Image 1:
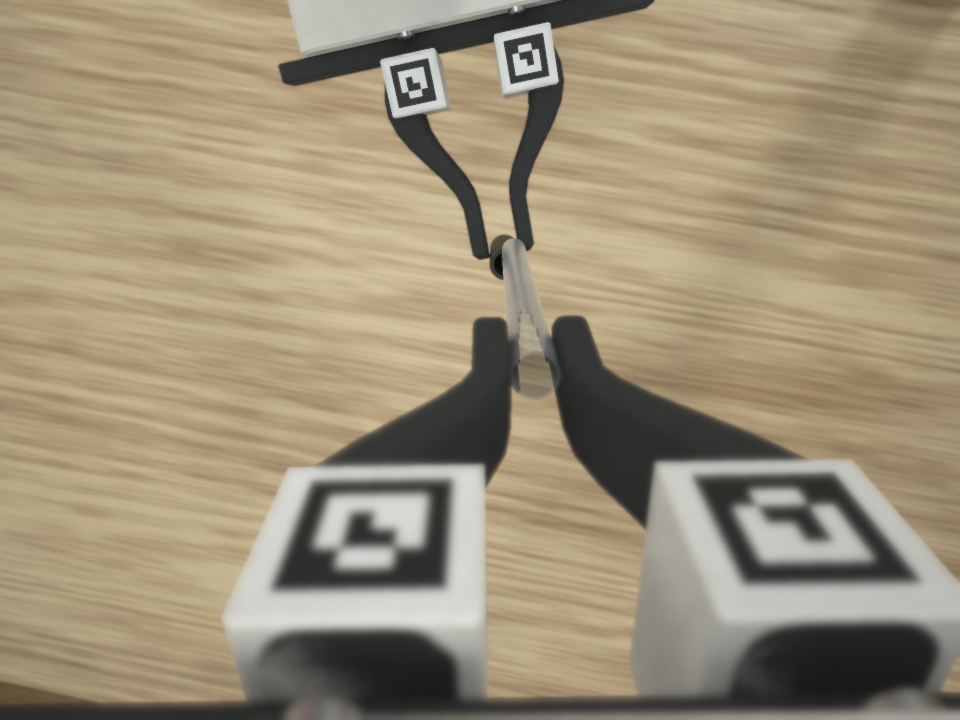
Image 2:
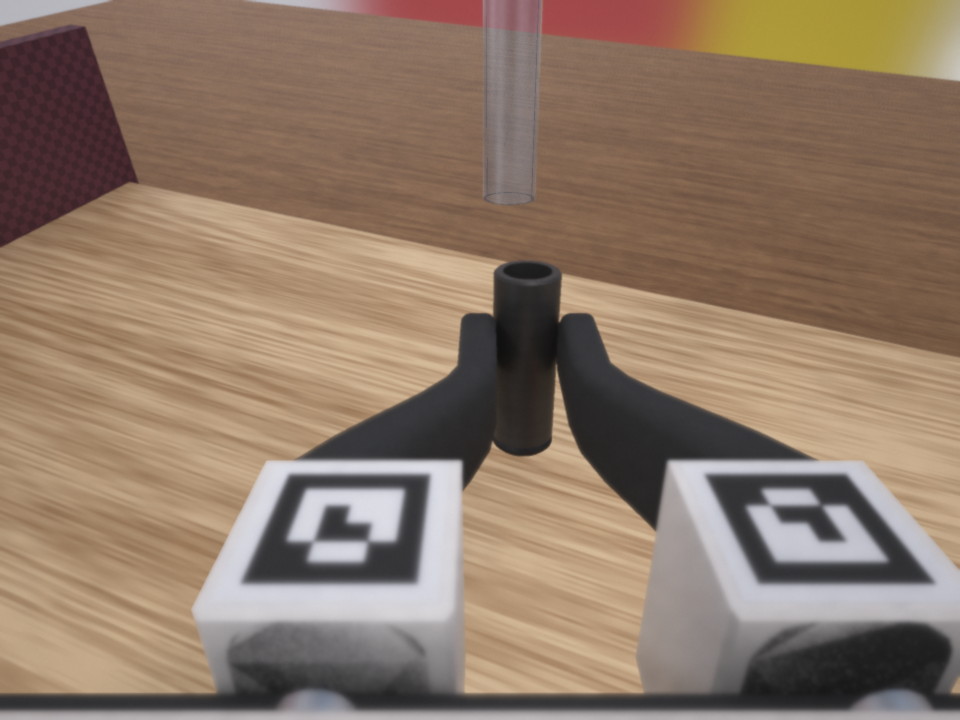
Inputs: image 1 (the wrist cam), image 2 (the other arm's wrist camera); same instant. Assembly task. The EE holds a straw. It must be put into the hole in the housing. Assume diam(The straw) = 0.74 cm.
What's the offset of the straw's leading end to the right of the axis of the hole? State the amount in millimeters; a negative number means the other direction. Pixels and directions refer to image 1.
2.2
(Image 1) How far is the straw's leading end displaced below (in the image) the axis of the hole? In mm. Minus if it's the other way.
-6.8
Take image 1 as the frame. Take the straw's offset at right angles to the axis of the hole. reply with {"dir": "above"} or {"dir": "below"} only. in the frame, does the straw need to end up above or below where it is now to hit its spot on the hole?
{"dir": "below"}
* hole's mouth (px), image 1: (505, 264)
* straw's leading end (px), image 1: (513, 250)
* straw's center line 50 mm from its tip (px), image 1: (519, 283)
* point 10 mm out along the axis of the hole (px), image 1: (506, 269)
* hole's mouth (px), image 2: (527, 270)
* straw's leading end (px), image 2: (509, 198)
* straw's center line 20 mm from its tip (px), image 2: (512, 40)
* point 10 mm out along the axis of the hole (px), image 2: (529, 208)
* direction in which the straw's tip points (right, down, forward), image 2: [0.00, 0.88, 0.47]
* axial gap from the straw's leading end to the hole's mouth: 13.2 mm
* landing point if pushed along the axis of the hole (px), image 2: (507, 285)
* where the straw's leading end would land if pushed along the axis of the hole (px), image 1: (512, 243)
